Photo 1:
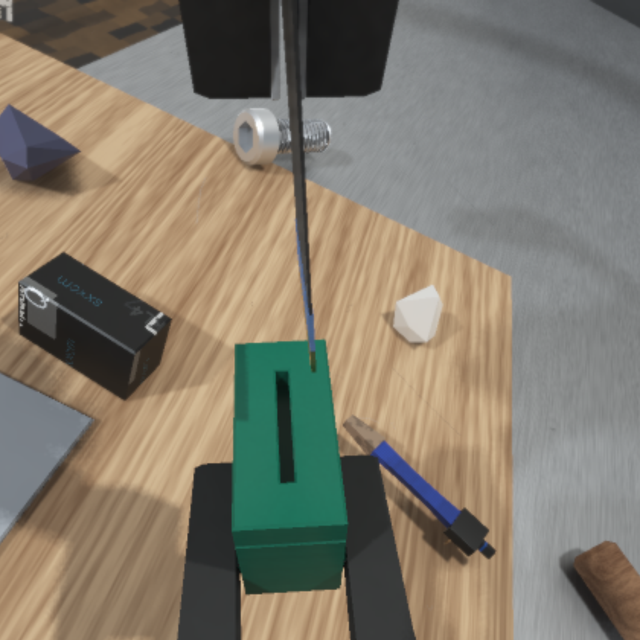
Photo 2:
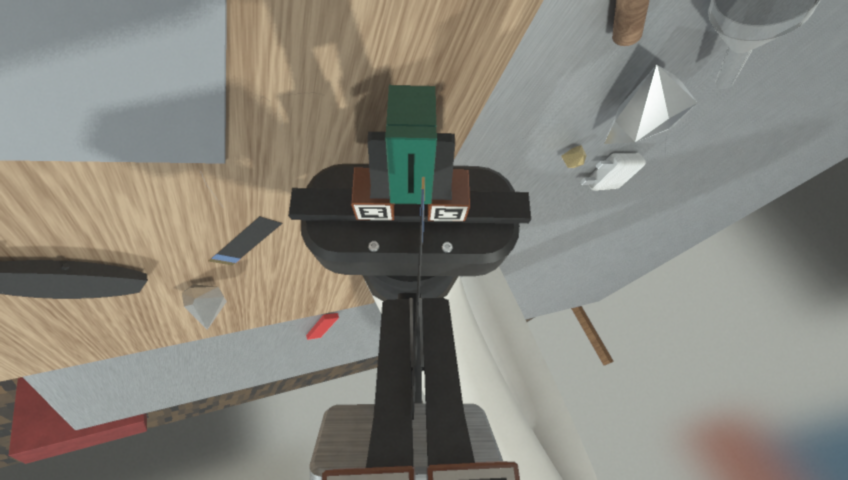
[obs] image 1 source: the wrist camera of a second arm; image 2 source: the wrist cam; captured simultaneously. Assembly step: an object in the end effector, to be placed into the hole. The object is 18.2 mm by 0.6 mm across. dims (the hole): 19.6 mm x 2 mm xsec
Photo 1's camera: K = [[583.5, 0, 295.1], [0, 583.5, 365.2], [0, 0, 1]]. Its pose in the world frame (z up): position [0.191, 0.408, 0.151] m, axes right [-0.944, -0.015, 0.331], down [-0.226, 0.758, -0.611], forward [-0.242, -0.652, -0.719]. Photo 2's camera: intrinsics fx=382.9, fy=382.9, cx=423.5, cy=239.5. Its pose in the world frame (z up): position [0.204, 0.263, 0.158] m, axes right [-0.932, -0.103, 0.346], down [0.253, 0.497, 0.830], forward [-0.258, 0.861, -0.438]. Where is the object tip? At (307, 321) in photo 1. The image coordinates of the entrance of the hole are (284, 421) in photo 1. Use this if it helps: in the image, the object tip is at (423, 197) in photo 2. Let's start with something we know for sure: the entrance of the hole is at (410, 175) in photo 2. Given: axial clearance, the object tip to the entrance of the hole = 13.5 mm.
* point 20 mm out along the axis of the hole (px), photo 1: (279, 323)
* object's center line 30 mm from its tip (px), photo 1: (293, 98)
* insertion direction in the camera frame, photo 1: [0.02, 0.65, 0.76]
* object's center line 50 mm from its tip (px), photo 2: (414, 376)
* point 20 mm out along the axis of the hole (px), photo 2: (410, 227)
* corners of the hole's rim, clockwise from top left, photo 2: (407, 154), (414, 154), (413, 193), (407, 193)
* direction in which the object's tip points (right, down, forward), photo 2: [0.04, -0.86, 0.50]
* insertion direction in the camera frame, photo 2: [0.00, -0.87, 0.50]
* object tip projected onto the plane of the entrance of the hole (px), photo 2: (423, 161)
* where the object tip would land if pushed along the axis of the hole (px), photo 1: (307, 384)

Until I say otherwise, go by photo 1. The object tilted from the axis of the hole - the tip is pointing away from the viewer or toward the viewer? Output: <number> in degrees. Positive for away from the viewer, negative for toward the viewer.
0

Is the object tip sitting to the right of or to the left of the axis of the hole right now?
right

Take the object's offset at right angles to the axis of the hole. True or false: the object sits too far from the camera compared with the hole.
True

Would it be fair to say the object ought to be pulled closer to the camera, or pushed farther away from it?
pulled

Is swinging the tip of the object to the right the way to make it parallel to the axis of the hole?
no

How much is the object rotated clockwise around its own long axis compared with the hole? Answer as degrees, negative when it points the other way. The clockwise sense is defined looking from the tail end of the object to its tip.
-1

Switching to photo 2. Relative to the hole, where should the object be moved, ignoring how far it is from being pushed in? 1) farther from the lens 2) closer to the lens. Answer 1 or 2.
1

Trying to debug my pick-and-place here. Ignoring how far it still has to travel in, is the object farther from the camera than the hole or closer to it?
Closer
